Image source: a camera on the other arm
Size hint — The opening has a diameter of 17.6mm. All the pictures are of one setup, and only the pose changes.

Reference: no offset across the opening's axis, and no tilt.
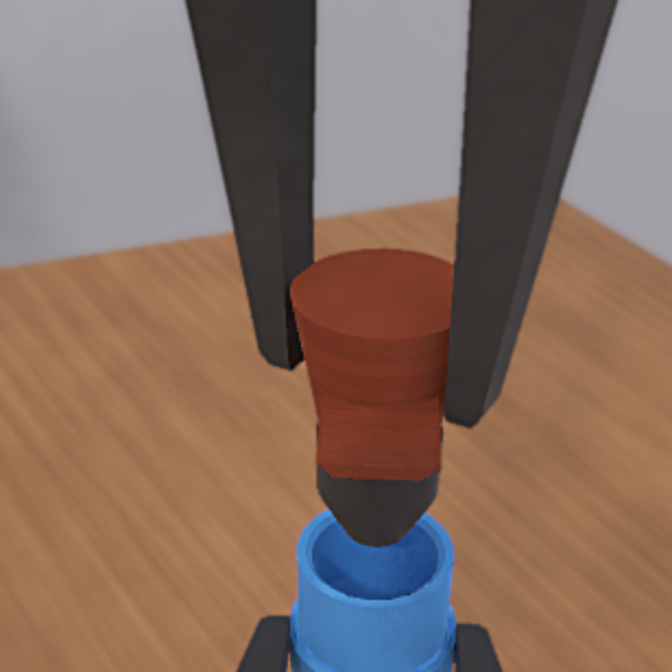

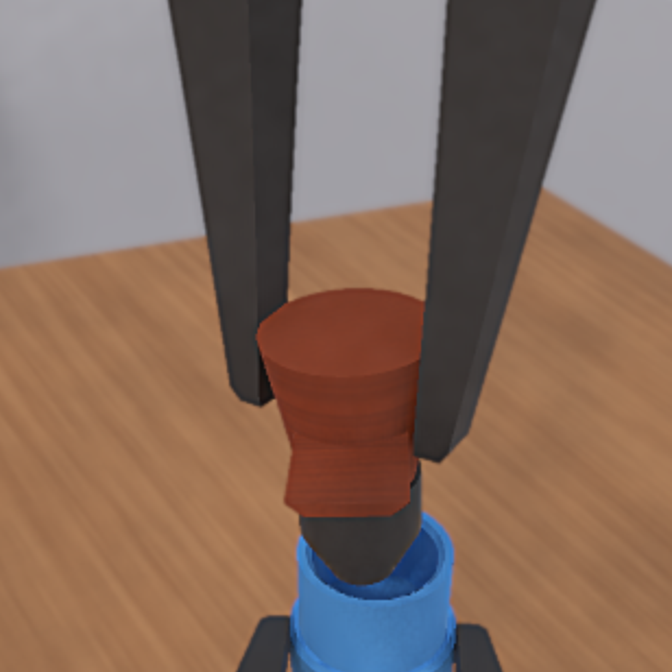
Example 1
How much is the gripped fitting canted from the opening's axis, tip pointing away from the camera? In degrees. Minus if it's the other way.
-2.4
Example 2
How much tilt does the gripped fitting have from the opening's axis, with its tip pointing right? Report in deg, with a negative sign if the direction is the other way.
3.5
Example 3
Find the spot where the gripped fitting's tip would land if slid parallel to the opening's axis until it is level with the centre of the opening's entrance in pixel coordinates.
(362, 567)
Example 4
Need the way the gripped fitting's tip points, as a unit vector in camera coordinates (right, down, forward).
[0.06, 0.81, 0.58]
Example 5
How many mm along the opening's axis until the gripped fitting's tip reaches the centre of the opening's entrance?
1 mm

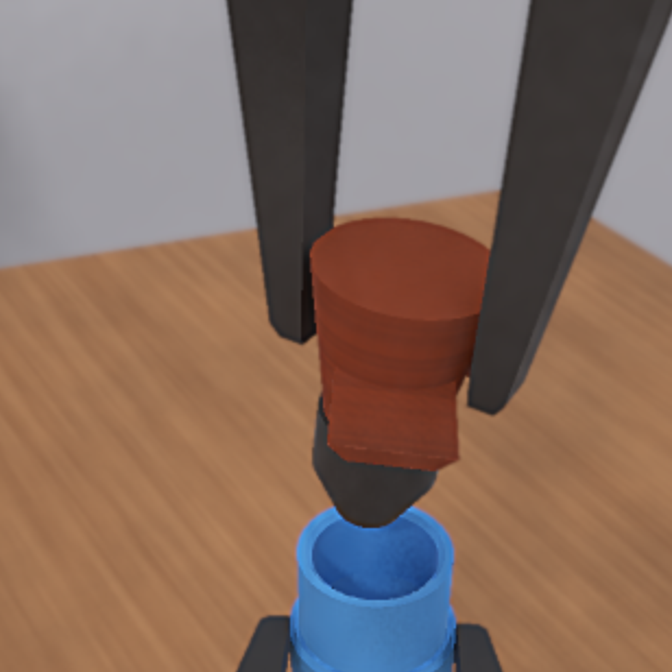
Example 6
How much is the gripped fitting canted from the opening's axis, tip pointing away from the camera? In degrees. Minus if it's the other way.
2.7
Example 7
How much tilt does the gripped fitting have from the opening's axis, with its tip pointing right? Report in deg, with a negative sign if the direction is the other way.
-6.1
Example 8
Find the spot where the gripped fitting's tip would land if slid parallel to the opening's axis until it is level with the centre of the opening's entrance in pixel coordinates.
(365, 559)
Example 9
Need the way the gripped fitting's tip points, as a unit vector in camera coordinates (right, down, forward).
[-0.10, 0.75, 0.66]
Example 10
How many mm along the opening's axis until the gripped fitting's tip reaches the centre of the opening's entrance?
10 mm

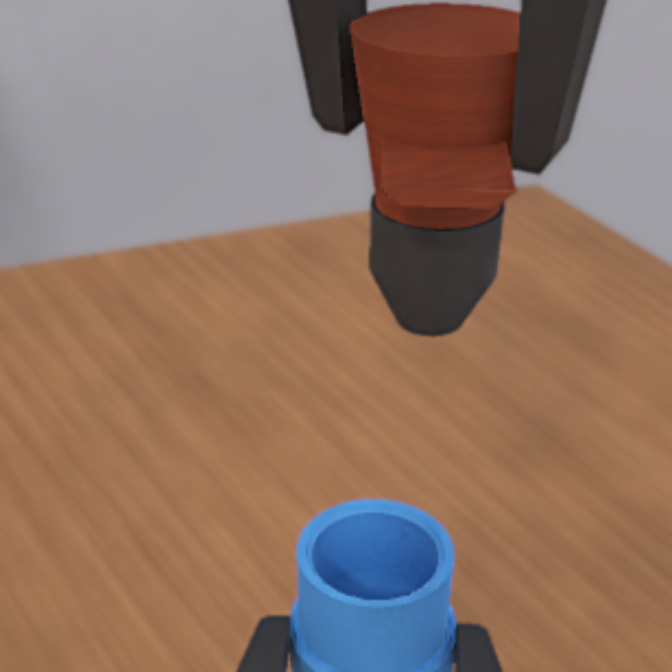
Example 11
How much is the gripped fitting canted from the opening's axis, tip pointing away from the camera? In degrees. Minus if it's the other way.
0.0
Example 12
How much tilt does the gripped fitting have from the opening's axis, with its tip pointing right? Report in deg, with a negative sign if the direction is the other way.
0.0
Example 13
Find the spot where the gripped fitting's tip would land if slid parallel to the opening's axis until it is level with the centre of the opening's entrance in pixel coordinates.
(417, 494)
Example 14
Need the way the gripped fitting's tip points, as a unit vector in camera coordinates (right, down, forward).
[0.00, 0.78, 0.62]
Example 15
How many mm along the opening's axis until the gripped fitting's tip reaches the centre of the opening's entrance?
29 mm

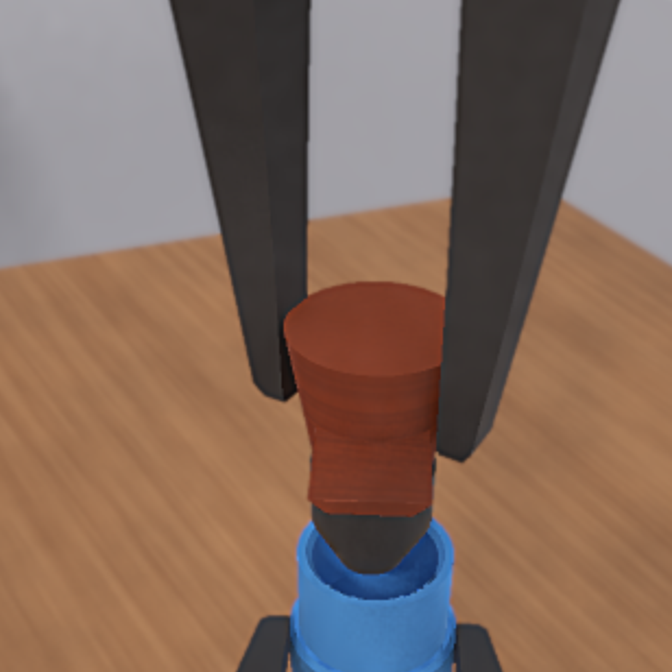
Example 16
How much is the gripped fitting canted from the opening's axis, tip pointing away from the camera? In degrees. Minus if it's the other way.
0.0
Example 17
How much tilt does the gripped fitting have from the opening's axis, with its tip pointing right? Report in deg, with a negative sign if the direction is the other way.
0.0
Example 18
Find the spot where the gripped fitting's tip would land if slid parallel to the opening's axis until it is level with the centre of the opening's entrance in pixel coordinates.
(370, 557)
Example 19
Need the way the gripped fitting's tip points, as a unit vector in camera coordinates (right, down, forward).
[0.00, 0.78, 0.62]
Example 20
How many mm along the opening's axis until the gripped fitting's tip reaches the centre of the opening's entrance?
1 mm
